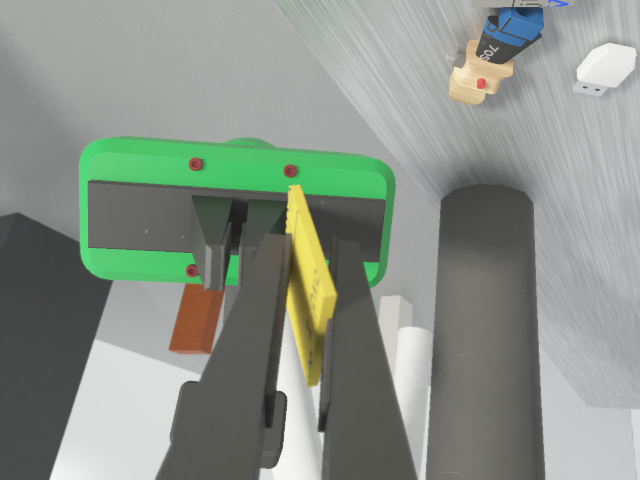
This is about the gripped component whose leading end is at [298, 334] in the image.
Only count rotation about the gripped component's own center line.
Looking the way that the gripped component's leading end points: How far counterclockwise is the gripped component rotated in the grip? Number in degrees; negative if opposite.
18
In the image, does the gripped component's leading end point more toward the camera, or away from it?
Away
